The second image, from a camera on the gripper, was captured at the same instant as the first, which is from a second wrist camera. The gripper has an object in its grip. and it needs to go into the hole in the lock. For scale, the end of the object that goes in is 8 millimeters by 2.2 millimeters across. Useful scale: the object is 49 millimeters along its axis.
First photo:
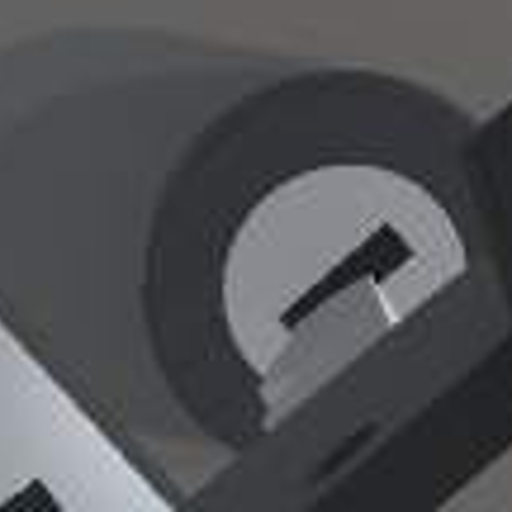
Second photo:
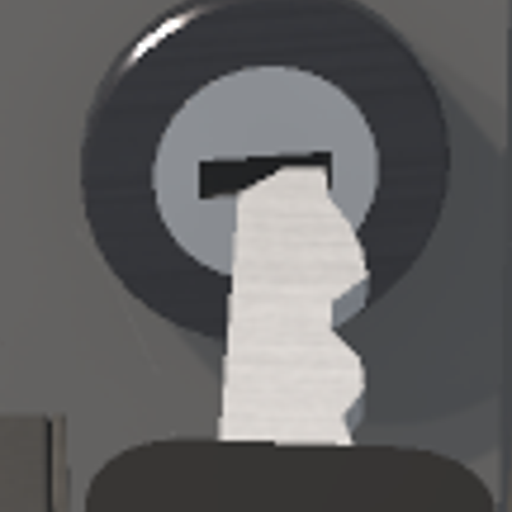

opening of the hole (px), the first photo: (345, 285)
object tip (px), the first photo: (321, 329)
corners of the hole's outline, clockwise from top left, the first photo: (276, 317), (386, 220), (415, 252), (304, 349)
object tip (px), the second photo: (305, 182)
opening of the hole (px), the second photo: (265, 175)
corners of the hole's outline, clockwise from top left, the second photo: (198, 160), (331, 151), (332, 189), (200, 199)
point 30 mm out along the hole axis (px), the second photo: (308, 371)
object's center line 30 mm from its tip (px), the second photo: (289, 498)
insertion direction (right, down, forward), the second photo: [0.02, -0.52, 0.86]
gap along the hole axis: 2 mm
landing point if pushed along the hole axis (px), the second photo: (301, 170)
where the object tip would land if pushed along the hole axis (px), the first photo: (317, 313)

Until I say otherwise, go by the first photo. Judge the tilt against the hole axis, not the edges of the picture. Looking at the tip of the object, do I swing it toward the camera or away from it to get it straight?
Toward

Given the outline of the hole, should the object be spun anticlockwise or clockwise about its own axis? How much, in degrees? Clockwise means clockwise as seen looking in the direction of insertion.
anticlockwise, 3°

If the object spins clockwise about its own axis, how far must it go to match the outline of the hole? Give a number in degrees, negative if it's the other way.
-3

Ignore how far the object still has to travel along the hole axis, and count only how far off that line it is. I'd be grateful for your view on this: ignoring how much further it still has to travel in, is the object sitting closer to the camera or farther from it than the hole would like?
farther

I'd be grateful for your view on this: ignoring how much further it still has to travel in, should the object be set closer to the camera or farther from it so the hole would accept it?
closer

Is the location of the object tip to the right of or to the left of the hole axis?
left

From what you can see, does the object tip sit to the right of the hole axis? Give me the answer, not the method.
no
